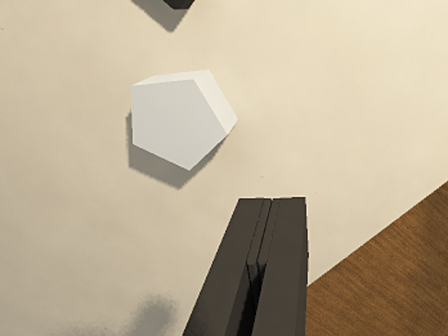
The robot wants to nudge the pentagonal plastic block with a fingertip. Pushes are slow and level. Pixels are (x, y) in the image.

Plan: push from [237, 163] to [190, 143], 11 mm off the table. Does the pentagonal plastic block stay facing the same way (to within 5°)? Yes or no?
No

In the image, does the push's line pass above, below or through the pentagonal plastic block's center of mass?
Below it

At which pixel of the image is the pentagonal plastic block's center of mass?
[184, 117]

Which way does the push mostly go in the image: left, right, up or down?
left
